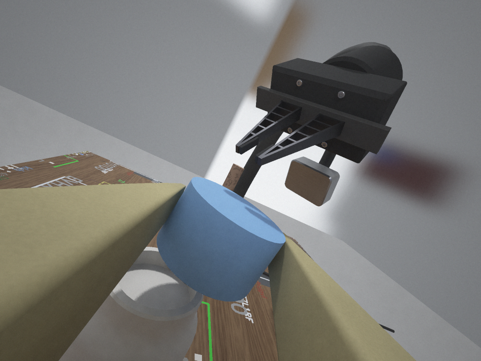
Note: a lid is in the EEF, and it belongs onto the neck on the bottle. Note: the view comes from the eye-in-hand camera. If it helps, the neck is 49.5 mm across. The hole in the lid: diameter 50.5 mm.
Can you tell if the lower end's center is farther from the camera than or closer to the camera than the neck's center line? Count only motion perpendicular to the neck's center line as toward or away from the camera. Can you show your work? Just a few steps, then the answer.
Lower end at (206, 257), neck at (159, 275)
Gap along the axis ≈ 16.9 mm
Pushed straight on, it lands at (192, 283)
Its miss has a component of 6.4 px farther from the camera
Scale that way ≈ 1.29 px/mm
Offset = 6.4 / 1.29 = 5.0 mm
Answer: Farther
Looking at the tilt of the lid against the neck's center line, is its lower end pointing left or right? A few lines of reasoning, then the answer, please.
Lower end at (206, 257)
30 mm back along its center line: (237, 210)
If it were straight, that would be at (232, 207)
The difference has a component of 6.1 px right
At about 1.98 px/mm, that's 6.1 / 1.98 = 3.1 mm
Its tail end leans asin(3.1 / 30) = 6° that way, so its lower end points left
Answer: Left
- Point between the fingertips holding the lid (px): (227, 219)
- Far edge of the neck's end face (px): (174, 253)
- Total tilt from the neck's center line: 6 deg
